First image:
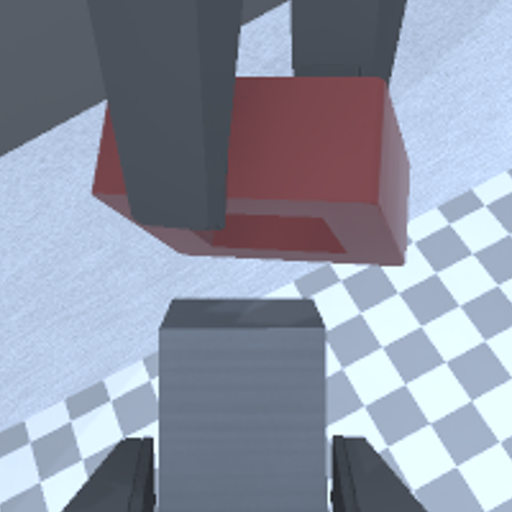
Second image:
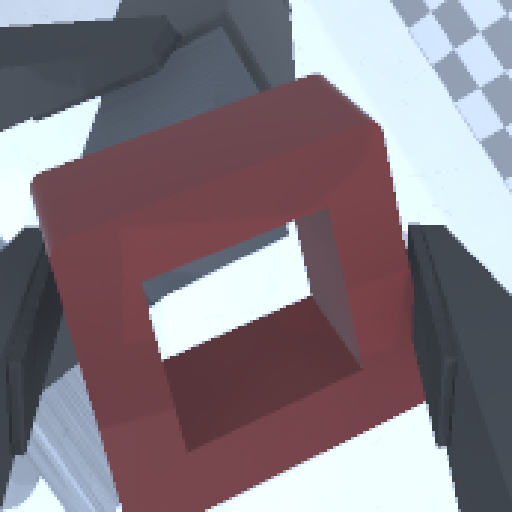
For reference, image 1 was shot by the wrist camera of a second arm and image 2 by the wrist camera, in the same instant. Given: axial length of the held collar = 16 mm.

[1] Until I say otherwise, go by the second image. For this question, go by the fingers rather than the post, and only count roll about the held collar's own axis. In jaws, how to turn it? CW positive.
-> +13.5°
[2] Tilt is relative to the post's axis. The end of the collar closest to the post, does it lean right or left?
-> It leans left.
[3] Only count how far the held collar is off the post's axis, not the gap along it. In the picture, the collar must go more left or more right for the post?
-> More left
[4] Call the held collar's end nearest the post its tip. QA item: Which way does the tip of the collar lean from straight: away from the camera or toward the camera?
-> The tip leans 5.2° away from the camera.
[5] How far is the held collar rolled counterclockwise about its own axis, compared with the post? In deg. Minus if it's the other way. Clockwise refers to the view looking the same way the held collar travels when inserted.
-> -16.3
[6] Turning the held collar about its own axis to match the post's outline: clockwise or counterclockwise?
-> Counterclockwise
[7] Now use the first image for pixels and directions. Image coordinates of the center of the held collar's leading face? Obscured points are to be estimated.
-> (261, 233)
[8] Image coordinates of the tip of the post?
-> (242, 312)
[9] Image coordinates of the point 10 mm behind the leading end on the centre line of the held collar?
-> (268, 167)
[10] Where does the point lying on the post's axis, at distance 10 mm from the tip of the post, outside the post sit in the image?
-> (242, 240)
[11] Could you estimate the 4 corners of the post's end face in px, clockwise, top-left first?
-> (172, 298), (312, 298), (326, 327), (158, 329)
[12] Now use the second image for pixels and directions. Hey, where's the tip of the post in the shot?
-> (181, 207)
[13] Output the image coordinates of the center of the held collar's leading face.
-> (215, 255)
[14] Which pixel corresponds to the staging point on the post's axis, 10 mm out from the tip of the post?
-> (175, 250)
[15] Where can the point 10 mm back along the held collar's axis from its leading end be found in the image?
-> (240, 298)
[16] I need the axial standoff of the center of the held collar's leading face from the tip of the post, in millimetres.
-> 11
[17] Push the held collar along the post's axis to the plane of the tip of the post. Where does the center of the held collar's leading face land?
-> (218, 210)
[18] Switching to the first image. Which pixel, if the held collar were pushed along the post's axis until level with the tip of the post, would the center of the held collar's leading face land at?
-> (261, 306)
